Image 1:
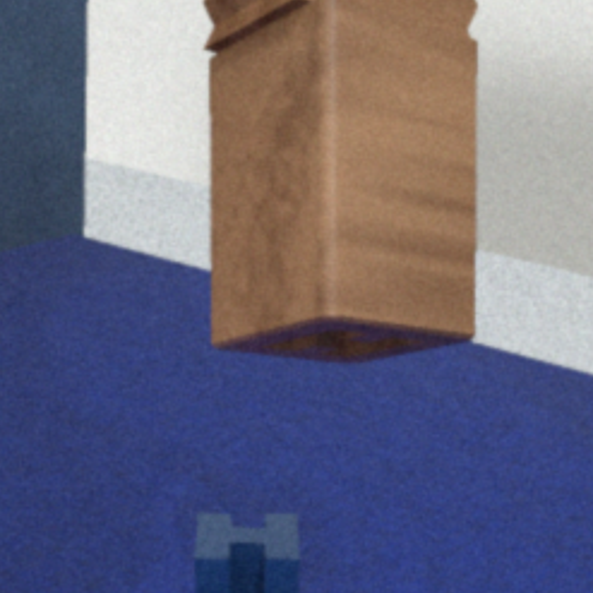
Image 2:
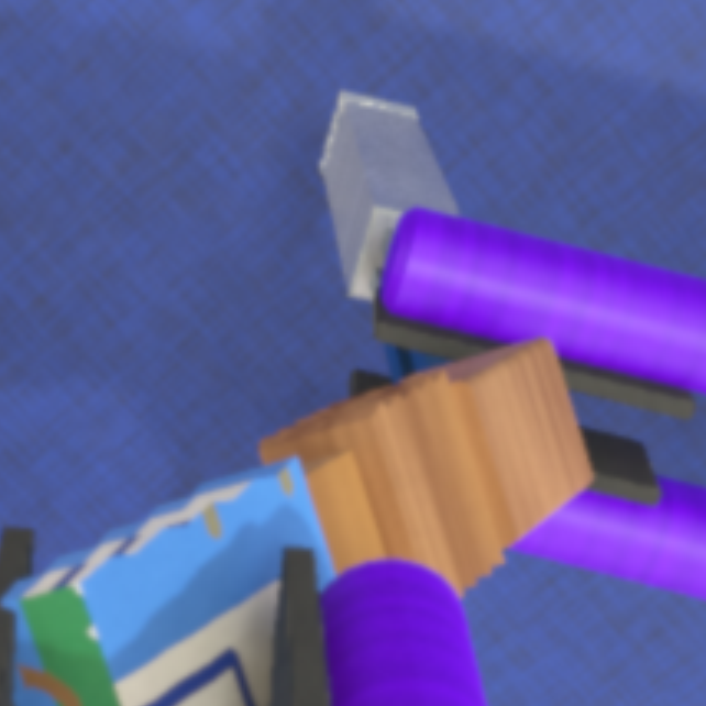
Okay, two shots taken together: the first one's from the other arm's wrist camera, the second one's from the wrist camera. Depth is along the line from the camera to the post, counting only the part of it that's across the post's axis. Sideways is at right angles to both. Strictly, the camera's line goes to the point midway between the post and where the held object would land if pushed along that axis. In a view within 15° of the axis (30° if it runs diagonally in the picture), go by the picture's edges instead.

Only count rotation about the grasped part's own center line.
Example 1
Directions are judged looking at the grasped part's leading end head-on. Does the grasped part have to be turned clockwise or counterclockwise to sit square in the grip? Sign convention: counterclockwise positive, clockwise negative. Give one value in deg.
26.1
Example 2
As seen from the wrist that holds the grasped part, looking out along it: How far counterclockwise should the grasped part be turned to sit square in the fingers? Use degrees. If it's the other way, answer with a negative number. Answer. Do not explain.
-26.1
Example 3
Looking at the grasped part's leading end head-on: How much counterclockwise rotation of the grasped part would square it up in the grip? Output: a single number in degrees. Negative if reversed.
26.1
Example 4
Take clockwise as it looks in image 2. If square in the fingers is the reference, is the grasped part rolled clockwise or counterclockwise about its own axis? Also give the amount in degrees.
Counterclockwise, 26.1°
